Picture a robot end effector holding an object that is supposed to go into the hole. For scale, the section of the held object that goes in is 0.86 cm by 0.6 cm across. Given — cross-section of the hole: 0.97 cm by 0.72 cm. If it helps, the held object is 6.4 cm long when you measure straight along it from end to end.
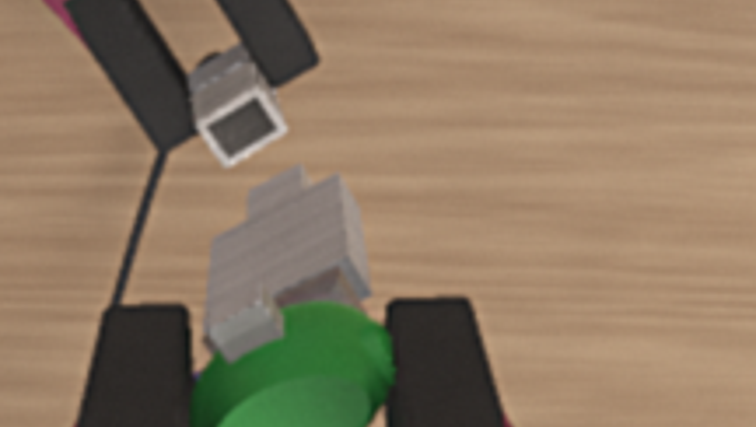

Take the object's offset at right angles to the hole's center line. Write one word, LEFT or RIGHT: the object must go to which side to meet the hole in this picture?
LEFT
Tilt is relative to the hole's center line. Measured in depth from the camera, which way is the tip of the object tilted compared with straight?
Away from the camera
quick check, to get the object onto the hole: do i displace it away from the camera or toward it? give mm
away from the camera, 1.2 mm
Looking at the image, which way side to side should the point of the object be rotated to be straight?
Left
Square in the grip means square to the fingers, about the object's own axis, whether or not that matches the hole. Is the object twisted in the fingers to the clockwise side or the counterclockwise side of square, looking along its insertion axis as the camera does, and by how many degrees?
the counterclockwise side, 28 degrees
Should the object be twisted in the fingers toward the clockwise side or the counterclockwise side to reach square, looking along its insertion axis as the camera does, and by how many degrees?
the clockwise side, 28 degrees
